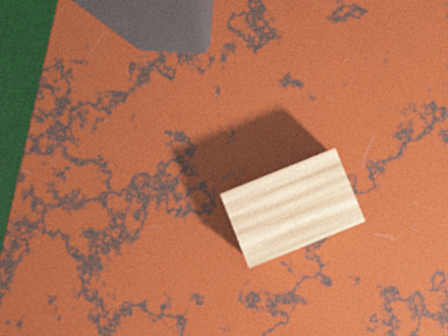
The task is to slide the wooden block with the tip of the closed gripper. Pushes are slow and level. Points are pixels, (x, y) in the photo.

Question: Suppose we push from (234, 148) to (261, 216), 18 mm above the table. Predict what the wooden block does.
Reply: It slides, and turns counterclockwise by about 30° (seen from above).
